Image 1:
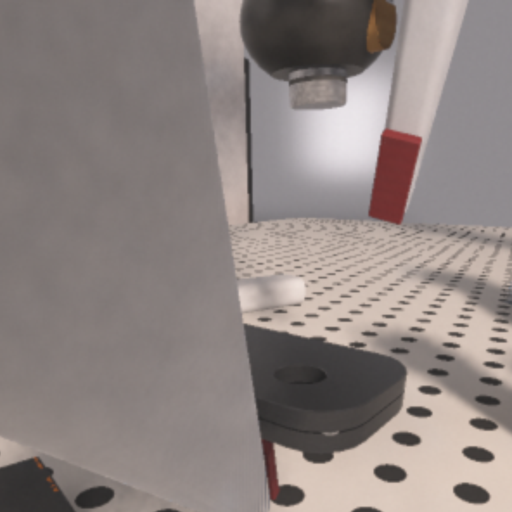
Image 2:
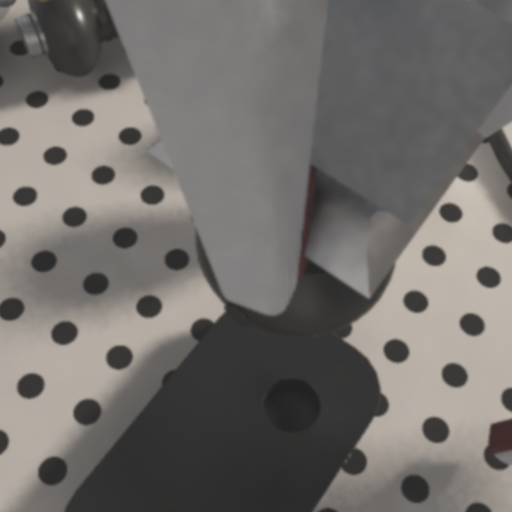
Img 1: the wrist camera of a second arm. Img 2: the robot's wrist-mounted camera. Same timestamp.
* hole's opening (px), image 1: [300, 373]
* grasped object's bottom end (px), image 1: [318, 106]
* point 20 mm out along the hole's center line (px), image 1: [302, 297]
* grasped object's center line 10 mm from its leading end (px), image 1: [317, 47]
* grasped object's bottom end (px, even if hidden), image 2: [286, 277]
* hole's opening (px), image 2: [291, 404]
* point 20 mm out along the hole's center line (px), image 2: [299, 375]
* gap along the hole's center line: 59.5 mm
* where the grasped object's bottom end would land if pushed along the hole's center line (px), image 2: [268, 394]
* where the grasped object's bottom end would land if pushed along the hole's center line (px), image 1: [309, 366]
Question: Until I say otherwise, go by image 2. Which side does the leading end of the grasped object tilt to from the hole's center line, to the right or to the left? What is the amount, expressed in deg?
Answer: 2 degrees left
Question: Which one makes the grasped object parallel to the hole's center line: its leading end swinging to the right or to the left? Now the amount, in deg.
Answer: 2 degrees right
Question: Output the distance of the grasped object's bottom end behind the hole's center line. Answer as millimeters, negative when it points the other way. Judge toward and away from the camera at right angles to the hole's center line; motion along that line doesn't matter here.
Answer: 1.4
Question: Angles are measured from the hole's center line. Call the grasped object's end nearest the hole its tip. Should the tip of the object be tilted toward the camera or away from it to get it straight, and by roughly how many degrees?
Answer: Toward the camera, 3°
